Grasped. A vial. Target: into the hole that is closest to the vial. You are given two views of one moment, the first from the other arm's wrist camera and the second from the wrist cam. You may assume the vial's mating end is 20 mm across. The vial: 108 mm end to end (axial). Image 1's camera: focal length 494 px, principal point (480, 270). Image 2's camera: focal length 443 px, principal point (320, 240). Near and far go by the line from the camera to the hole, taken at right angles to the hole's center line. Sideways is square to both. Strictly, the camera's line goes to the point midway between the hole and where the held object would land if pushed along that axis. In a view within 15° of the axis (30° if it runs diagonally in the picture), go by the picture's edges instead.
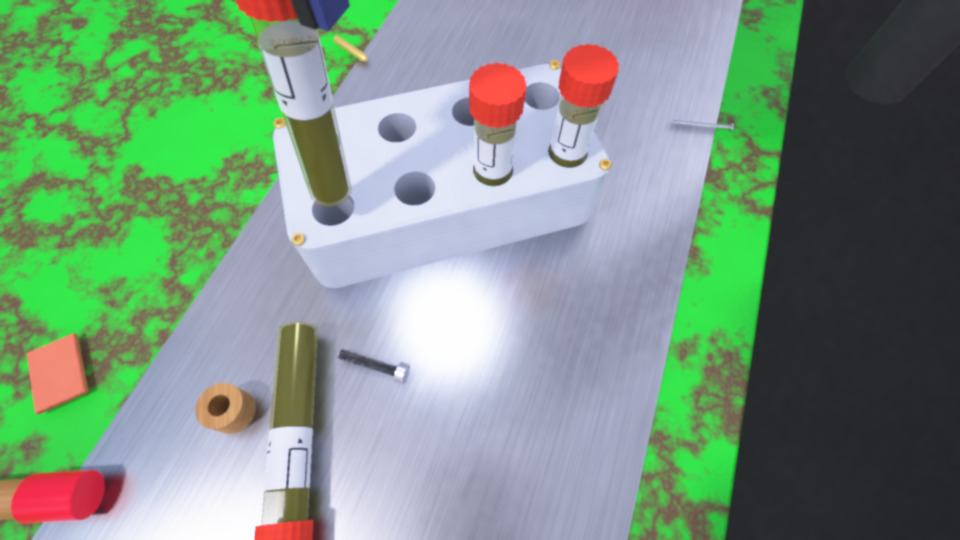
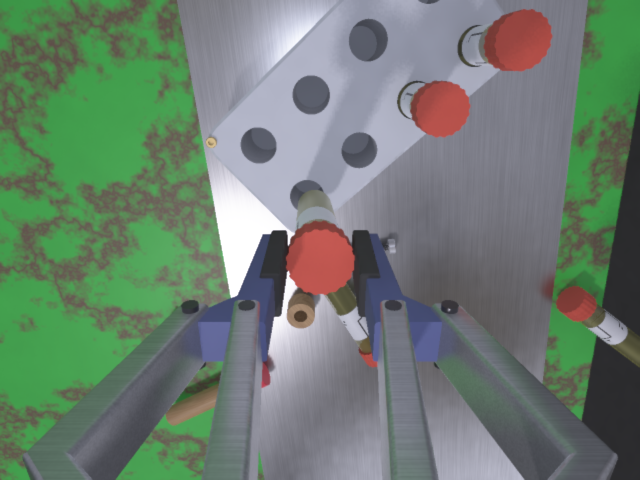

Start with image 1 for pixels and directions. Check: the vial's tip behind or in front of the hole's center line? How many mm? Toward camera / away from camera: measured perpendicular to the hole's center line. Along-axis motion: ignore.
4 mm in front

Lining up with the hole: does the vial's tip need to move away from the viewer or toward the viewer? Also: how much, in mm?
4 mm away

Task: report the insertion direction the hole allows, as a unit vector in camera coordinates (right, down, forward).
[-0.01, 0.44, 0.90]

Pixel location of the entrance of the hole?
(333, 207)

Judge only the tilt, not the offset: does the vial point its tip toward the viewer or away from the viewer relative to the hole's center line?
Toward

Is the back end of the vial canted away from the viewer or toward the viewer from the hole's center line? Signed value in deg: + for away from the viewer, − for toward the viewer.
3

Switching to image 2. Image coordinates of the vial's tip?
(314, 206)

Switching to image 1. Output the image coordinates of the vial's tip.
(330, 191)

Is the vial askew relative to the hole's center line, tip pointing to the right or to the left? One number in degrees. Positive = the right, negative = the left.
-6

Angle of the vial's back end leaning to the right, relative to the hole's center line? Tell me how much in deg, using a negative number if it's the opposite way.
6

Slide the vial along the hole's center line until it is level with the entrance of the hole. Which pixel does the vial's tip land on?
(340, 212)

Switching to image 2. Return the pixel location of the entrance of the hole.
(307, 196)

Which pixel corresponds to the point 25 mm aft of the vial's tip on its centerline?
(315, 214)

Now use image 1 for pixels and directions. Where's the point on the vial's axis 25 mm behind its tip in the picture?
(320, 154)

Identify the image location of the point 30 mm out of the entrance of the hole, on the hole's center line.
(316, 172)

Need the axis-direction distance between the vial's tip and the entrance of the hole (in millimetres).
18

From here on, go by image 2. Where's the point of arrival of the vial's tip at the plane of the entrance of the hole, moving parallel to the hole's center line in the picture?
(314, 197)
